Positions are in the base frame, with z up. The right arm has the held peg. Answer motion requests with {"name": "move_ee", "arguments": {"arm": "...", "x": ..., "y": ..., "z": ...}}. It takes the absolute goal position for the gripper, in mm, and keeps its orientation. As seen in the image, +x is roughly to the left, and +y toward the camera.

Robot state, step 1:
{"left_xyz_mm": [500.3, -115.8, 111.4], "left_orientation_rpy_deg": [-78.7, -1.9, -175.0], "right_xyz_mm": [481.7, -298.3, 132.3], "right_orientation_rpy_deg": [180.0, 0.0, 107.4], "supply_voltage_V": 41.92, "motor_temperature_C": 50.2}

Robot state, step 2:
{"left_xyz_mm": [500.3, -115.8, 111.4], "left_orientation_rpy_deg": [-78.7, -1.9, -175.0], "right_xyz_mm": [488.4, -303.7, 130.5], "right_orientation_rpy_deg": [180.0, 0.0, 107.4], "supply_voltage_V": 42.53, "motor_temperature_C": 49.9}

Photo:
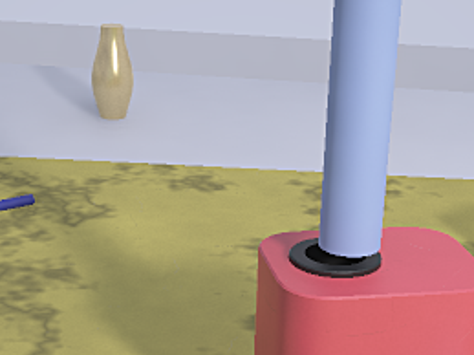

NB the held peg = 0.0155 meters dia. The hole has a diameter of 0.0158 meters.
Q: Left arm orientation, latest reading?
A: [-78.7, -1.9, -175.0]
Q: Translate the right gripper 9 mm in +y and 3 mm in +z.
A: {"name": "move_ee", "arguments": {"arm": "right", "x": 488.4, "y": -294.7, "z": 133.5}}
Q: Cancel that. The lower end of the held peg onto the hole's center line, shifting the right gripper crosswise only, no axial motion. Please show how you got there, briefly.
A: Now at [488.4, -303.7, 130.5]
Move by [3.3, -3.1, 0.0]
x: 488.4 + 3.3 = 491.7
y: -303.7 - 3.1 = -306.8
z: 130.5 + 0.0 = 130.5
Final answer: {"name": "move_ee", "arguments": {"arm": "right", "x": 491.7, "y": -306.8, "z": 130.5}}
